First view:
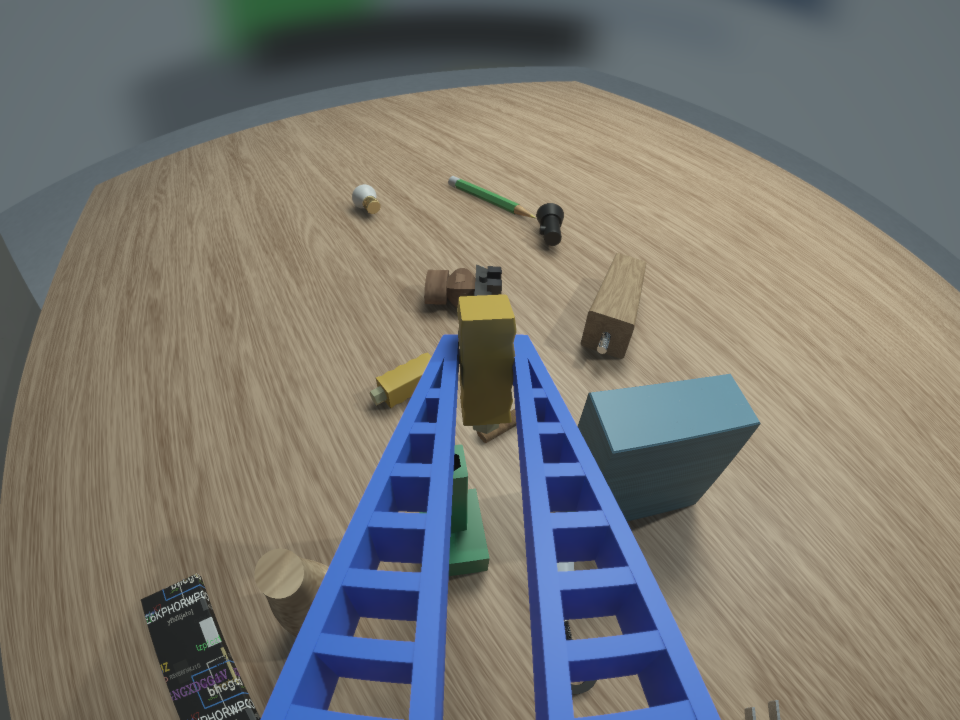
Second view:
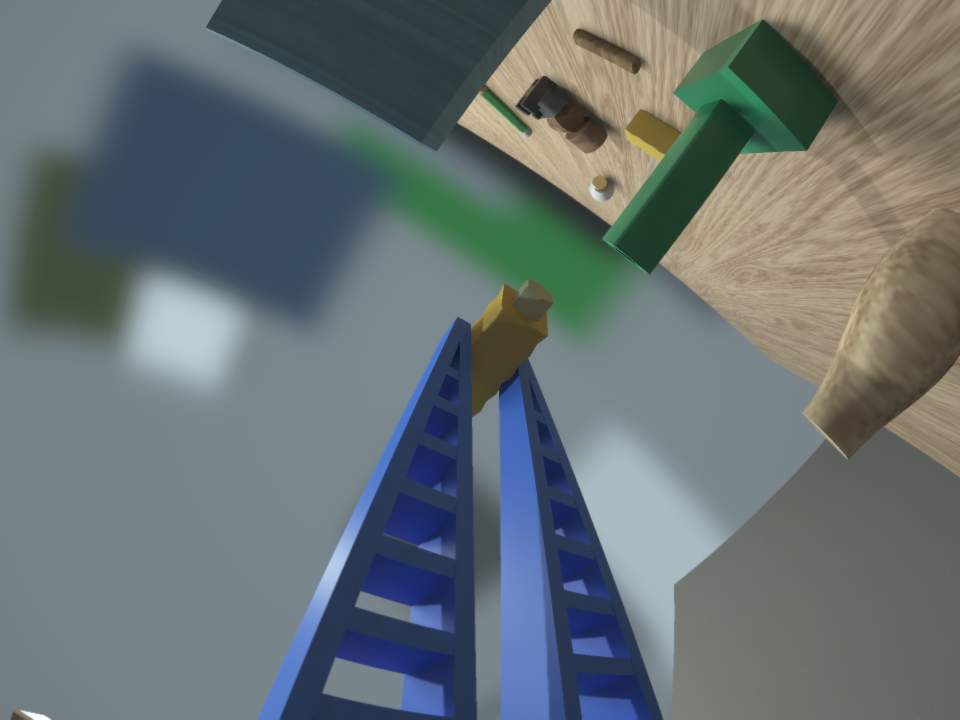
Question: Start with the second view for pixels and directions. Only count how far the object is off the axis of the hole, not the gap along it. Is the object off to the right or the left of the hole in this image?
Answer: The left

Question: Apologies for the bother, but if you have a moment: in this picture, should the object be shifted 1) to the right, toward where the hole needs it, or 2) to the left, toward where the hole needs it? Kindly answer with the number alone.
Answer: 1

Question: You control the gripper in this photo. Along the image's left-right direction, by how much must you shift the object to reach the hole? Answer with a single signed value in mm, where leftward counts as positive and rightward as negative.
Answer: -11.6 mm

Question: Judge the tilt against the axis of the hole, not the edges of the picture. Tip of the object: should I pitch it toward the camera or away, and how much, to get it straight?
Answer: Away, 11°

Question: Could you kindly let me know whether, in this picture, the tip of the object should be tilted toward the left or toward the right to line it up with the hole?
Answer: The tip should be tilted toward the left.

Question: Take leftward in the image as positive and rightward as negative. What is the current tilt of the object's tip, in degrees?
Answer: -3°
